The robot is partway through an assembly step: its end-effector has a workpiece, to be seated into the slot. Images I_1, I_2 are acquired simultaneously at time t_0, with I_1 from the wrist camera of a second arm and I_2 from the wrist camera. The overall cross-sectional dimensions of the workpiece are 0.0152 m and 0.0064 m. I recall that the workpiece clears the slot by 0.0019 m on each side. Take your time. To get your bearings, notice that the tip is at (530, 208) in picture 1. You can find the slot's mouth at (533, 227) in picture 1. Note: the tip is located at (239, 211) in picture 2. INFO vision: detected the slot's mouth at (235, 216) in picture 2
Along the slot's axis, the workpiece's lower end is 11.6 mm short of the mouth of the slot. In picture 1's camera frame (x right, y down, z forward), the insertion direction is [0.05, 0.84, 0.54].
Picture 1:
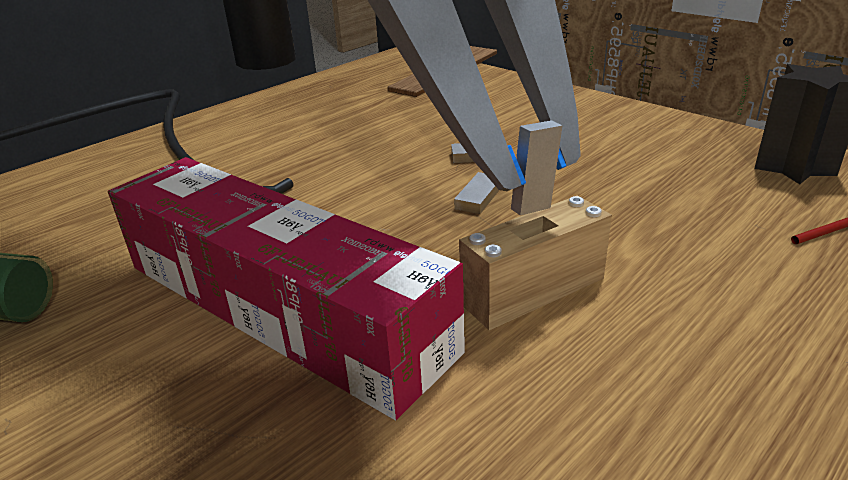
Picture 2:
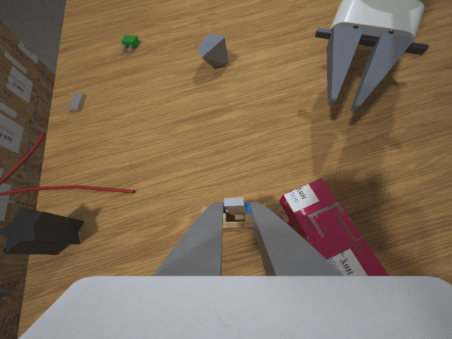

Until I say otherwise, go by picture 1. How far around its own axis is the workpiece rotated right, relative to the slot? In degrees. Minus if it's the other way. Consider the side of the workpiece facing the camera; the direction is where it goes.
-1
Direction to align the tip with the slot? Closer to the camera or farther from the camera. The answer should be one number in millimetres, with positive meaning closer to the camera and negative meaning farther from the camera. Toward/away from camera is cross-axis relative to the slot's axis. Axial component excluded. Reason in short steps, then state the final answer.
Tip at (530, 208), slot at (533, 227)
Gap along the axis ≈ 11.6 mm
Pushed straight in, it lands at (529, 233)
Its miss has a component of 5.8 px closer to the camera
Scale that way ≈ 1.27 px/mm
Offset = 5.8 / 1.27 = 4.6 mm
Final answer: -4.6
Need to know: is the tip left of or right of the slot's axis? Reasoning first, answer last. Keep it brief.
Tip at (530, 208), slot at (533, 227)
Gap along the axis ≈ 11.6 mm
Pushed straight in, it lands at (529, 233)
Its miss has a component of 3.7 px left
Scale that way ≈ 2.45 px/mm
Offset = 3.7 / 2.45 = 1.5 mm
Final answer: Left
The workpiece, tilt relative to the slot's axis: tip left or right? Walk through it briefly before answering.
Tip at (530, 208)
30 mm back along its center line: (539, 137)
If it were straight, that would be at (534, 139)
The difference has a component of 5.7 px right
At about 2.69 px/mm, that's 5.7 / 2.69 = 2.1 mm
Its top leans asin(2.1 / 30) = 4° that way, so its tip points left
Final answer: Left
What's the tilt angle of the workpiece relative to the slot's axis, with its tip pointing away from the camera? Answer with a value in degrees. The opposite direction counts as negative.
-4
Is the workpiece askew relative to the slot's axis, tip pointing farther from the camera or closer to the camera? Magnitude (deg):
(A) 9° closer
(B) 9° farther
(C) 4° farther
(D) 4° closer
D
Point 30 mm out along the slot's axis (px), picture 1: (536, 162)
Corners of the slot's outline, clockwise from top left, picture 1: (507, 229), (543, 215), (559, 225), (523, 240)
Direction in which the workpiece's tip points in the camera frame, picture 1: [-0.03, 0.87, 0.49]
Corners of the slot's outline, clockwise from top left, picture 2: (225, 211), (244, 210), (245, 221), (225, 222)
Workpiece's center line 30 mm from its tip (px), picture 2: (234, 203)
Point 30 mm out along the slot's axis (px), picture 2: (233, 209)
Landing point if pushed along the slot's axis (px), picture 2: (239, 213)
